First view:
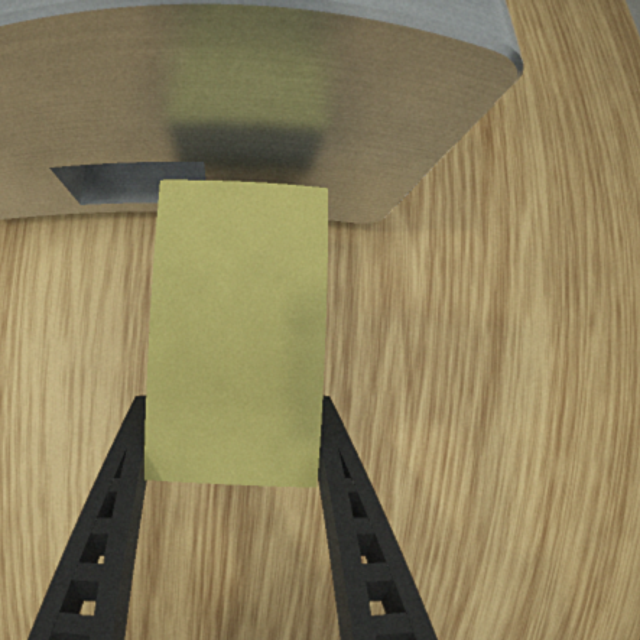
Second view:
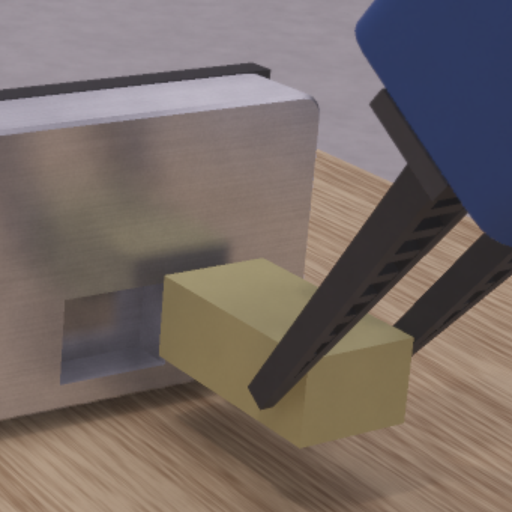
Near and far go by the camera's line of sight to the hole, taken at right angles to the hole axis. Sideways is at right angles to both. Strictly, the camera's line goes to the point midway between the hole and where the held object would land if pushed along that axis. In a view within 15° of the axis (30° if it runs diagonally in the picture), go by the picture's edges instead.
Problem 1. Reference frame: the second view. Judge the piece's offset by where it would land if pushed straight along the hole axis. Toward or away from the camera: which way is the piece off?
Away from the camera
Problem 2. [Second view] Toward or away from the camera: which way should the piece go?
Toward the camera
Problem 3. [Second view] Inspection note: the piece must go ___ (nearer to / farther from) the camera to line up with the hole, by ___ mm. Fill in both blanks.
Nearer to, 18 mm
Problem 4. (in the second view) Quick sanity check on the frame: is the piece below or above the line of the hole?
Above
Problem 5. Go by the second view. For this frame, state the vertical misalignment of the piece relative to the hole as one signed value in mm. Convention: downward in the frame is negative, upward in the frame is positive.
+20 mm
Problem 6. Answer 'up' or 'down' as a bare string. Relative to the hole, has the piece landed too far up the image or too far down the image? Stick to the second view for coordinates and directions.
up
